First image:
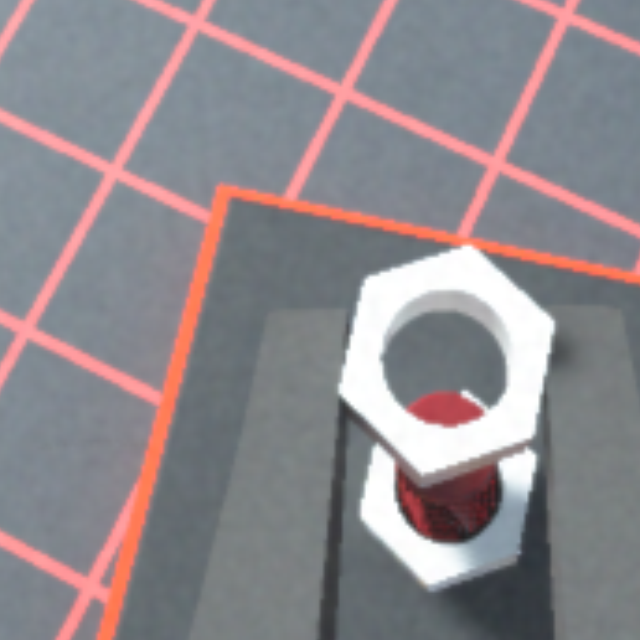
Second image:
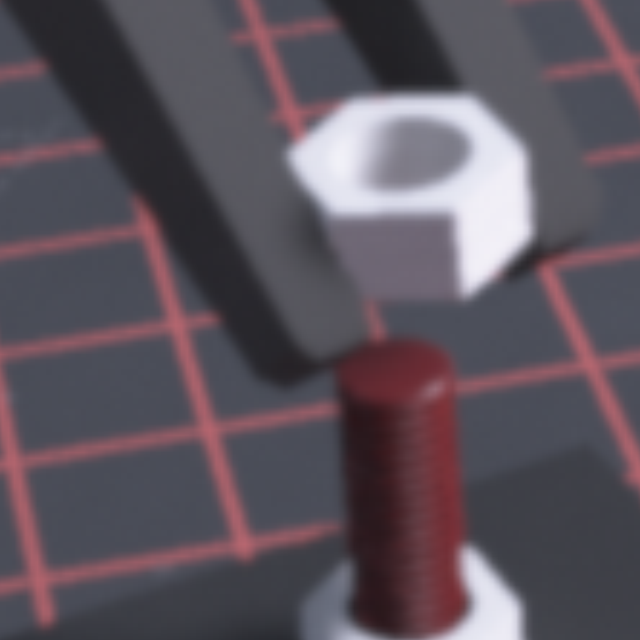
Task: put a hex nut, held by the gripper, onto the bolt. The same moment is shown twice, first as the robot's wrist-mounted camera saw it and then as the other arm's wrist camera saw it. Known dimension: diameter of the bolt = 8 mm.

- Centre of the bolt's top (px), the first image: (445, 446)
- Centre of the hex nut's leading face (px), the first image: (443, 376)
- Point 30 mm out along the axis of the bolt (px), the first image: (439, 366)
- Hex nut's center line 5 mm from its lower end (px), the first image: (446, 362)
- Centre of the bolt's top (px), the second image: (393, 367)
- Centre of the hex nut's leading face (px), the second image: (412, 244)
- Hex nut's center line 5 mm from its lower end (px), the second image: (405, 178)
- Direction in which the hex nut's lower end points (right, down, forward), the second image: [0.09, 0.83, 0.55]
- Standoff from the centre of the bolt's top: 10.8 mm
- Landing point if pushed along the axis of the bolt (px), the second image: (421, 386)
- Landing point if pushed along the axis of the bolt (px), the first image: (445, 404)
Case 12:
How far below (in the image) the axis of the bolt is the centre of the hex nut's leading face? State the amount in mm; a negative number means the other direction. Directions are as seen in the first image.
-2.9
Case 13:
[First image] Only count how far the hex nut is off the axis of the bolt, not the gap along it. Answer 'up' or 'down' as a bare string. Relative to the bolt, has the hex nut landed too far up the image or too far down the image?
up
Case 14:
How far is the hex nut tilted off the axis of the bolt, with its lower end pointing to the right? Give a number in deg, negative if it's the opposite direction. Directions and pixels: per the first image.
-3
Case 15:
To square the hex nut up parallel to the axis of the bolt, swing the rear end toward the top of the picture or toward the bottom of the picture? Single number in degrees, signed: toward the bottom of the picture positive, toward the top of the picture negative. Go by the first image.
0
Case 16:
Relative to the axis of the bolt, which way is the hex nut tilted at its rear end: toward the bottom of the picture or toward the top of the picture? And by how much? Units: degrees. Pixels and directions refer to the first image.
0 degrees
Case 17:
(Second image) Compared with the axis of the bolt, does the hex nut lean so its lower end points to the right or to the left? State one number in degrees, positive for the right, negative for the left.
2
